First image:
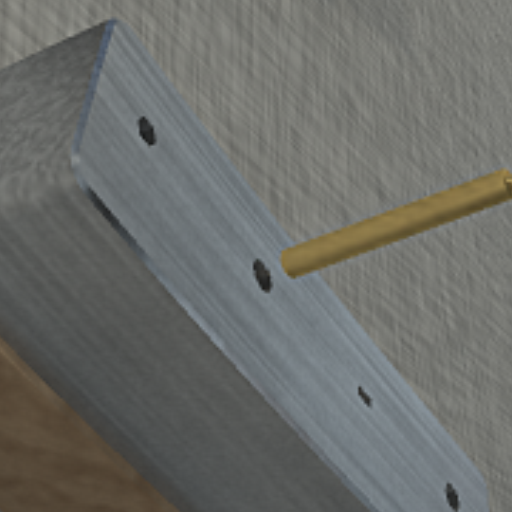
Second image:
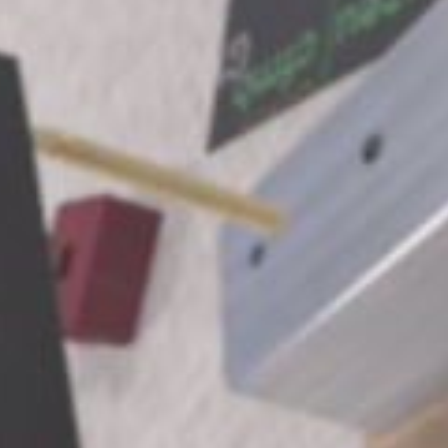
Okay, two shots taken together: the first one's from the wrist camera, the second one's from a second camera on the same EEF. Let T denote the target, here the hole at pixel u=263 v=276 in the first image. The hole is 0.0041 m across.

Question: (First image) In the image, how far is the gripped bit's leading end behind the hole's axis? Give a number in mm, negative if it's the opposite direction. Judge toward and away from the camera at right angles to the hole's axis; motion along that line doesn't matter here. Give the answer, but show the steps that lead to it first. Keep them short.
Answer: The first image: leading end at (286,265), hole at (263,276)
The second image: leading end at (277,220), hole at (371,148)
Let g be the gap along the axis, d the offset away from the first image's camera, and s the offset downward in the first image
s ≈ -0.3 mm
In the first image it looks 2.9 mm out along the axis: 0.91 g + 0.42 d = 2.9
In the second image it looks 11.5 mm across the axis (down is positive): -0.99 d - 0.1 s = 11.5
Solving: g = 8.5 mm, d = -11.6 mm
Answer: -11.6
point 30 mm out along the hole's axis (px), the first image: (487,193)
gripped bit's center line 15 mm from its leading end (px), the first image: (405,221)
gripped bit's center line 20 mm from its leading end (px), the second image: (122,167)
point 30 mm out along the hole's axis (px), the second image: (143,64)
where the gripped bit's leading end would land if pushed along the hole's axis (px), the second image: (340,242)
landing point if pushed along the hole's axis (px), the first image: (222,288)
